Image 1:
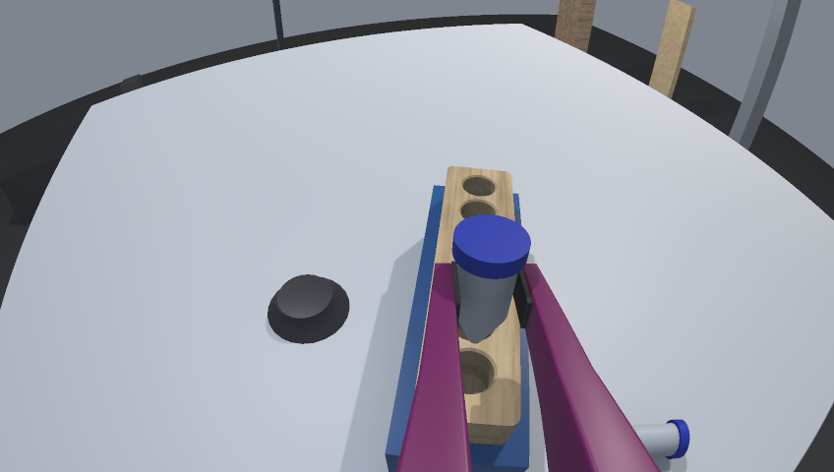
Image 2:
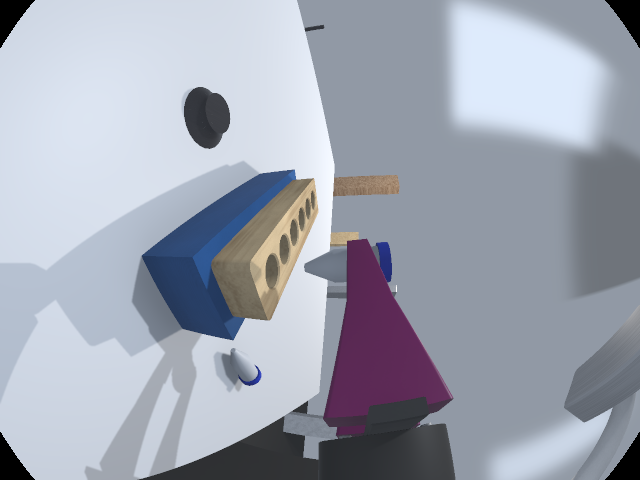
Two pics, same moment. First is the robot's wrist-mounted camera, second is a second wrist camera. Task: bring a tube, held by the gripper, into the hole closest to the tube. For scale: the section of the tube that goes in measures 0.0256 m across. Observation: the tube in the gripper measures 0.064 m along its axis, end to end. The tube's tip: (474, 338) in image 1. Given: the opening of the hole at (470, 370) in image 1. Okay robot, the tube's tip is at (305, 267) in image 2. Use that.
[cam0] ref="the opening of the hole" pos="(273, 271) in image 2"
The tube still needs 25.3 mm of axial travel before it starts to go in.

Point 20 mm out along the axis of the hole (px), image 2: (297, 272)
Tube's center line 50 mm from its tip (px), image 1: (488, 263)
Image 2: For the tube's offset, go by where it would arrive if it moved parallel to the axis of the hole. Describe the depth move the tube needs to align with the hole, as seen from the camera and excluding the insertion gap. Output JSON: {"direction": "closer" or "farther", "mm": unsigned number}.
{"direction": "closer", "mm": 3}
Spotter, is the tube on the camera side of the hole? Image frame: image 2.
No
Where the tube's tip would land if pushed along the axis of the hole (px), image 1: (469, 363)
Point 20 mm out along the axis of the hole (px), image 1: (474, 352)
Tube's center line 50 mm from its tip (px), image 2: (370, 263)
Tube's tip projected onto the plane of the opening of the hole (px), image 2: (274, 267)
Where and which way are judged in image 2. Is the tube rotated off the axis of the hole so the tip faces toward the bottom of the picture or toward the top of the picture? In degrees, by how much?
Down, 4°
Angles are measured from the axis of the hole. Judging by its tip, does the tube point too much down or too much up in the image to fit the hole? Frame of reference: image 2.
down
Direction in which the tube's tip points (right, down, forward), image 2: [-0.99, 0.08, 0.13]
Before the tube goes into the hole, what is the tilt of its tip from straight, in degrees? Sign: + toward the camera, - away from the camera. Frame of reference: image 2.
+4°
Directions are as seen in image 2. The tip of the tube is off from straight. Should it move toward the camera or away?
away
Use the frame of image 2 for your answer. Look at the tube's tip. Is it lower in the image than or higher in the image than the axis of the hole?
Higher
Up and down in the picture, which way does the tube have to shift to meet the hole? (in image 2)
Down
